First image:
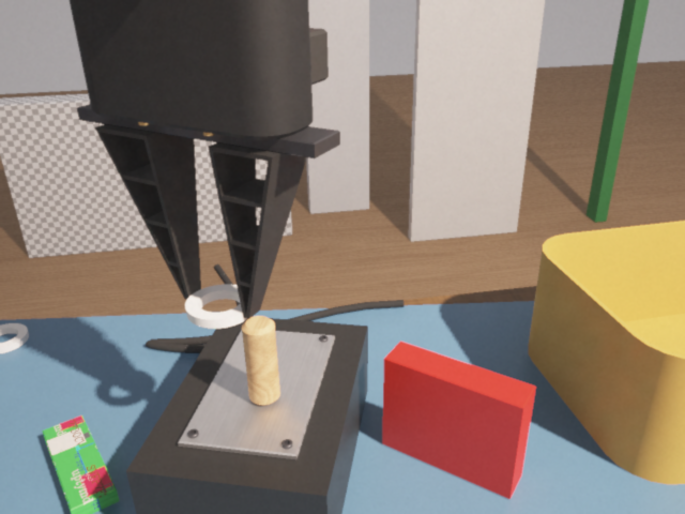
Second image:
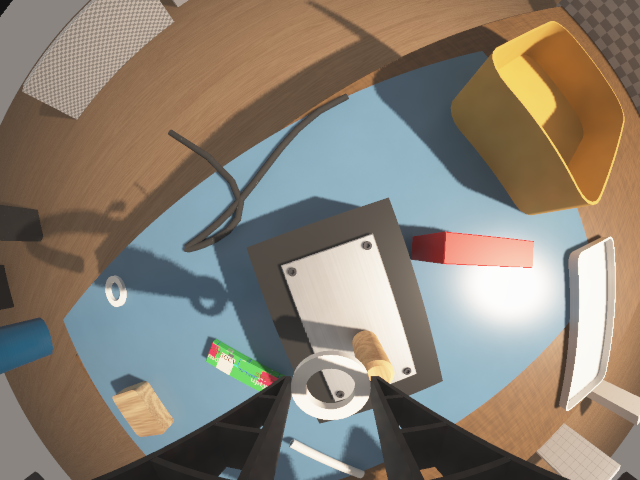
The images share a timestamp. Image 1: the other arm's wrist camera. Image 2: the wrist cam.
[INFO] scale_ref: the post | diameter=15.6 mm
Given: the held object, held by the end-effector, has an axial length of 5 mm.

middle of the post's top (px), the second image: (378, 377)
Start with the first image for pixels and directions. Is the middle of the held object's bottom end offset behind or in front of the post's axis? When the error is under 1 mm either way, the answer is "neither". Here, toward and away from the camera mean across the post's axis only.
behind
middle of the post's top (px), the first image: (257, 322)
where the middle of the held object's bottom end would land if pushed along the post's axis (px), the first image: (221, 313)
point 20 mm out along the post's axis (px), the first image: (254, 285)
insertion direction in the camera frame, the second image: [0.00, 0.00, 1.00]
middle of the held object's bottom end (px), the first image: (221, 309)
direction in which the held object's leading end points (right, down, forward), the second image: [0.00, 0.00, 1.00]
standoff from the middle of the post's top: 0.0020 m
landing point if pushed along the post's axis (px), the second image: (330, 381)
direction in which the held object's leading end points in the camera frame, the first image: [0.01, 0.89, 0.46]
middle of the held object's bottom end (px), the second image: (330, 384)
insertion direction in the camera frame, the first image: [0.01, 0.89, 0.46]
